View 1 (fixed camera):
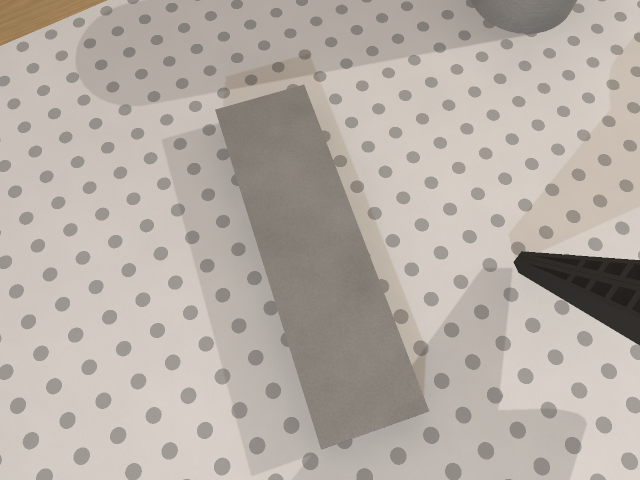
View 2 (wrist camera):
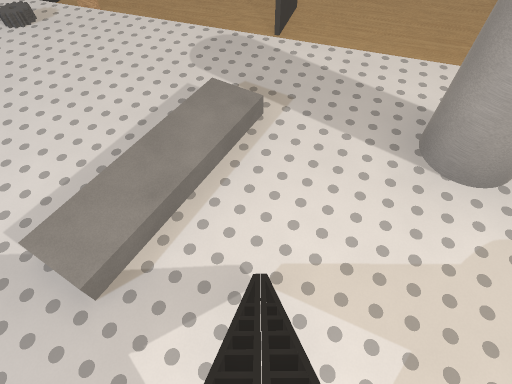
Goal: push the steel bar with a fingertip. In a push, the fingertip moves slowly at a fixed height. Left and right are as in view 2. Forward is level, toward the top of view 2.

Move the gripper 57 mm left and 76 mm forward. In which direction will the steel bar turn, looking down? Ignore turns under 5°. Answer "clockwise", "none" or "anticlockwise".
none
